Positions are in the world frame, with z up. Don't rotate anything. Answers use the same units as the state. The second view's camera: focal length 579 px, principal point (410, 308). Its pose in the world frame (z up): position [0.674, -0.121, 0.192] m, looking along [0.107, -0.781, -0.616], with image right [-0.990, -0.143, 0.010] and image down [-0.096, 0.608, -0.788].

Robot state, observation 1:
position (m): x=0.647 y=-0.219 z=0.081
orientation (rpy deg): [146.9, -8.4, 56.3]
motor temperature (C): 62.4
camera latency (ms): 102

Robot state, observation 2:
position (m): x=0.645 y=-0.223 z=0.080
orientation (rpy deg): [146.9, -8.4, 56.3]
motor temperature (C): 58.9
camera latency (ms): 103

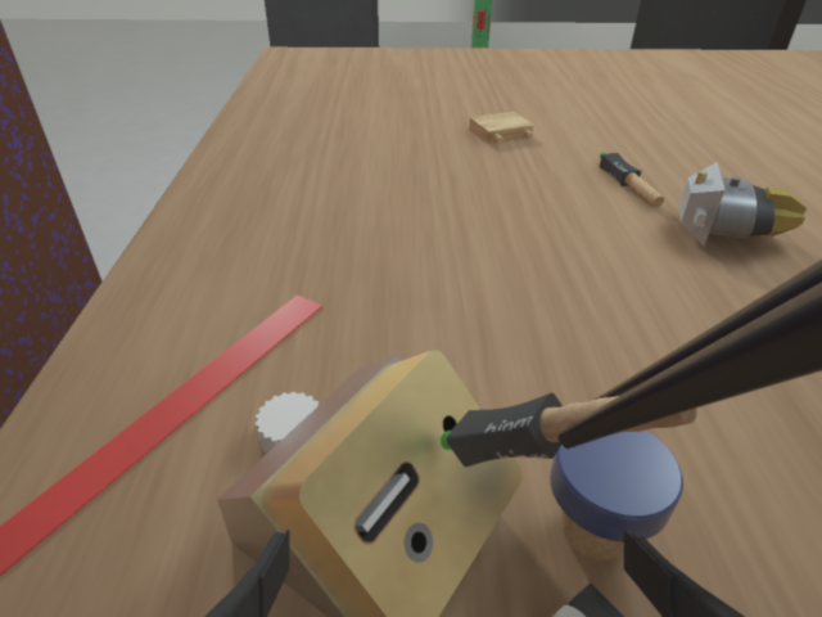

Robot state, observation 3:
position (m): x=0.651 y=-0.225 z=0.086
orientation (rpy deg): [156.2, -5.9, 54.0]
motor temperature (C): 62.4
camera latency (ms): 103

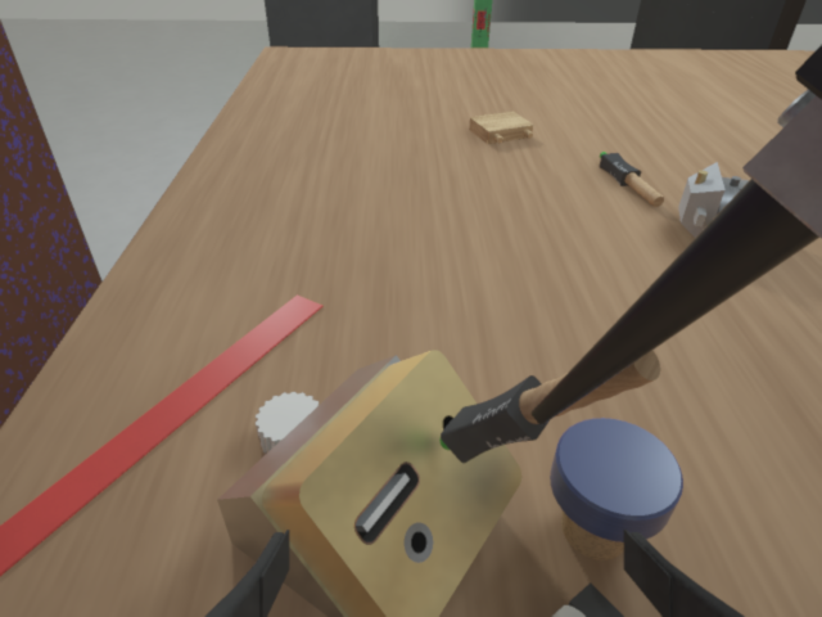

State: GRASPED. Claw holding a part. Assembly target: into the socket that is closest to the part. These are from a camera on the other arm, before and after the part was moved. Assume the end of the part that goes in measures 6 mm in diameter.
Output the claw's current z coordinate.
0.086 m
